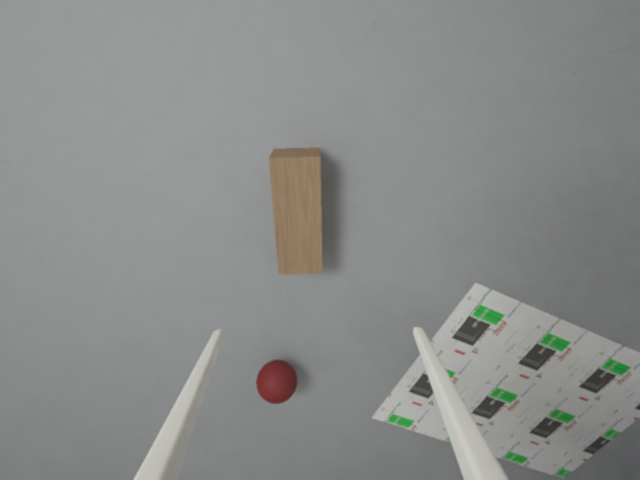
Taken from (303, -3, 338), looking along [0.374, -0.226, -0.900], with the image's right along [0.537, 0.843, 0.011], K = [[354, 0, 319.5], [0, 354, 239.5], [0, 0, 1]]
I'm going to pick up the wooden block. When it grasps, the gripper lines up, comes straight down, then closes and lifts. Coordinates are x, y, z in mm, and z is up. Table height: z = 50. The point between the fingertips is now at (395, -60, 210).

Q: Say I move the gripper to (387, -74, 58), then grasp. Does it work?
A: Yes
